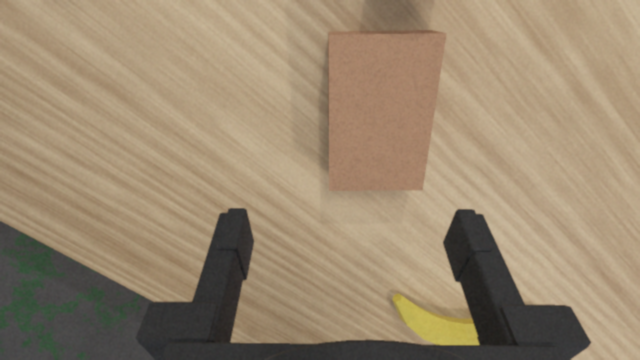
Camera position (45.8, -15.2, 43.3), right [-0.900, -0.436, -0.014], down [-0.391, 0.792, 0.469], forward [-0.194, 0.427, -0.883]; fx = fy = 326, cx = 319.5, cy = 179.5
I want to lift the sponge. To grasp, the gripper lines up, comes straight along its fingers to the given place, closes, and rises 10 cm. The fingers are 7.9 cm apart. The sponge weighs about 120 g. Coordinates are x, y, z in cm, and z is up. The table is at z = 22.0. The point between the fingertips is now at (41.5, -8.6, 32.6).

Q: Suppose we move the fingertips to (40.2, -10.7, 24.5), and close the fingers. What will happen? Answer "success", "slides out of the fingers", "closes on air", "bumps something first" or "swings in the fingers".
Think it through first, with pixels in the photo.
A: Open fingertips: (309, 127) and (441, 127)
Their height above the table: 2.5 cm
Way in: clear.
The fingers overlap it by 0.4 cm from their tips.
Width at the pads: 6.0 cm
Once gripped, the pads press on it head-on.
Weight: about 120 g
Center of mass: (377, 114)
The pads can hold that.
Answer: success

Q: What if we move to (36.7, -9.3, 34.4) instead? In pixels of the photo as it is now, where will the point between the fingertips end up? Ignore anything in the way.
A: (475, 287)

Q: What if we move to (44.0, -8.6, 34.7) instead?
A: (284, 235)

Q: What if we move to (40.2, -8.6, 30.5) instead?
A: (369, 208)

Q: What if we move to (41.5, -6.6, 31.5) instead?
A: (326, 245)
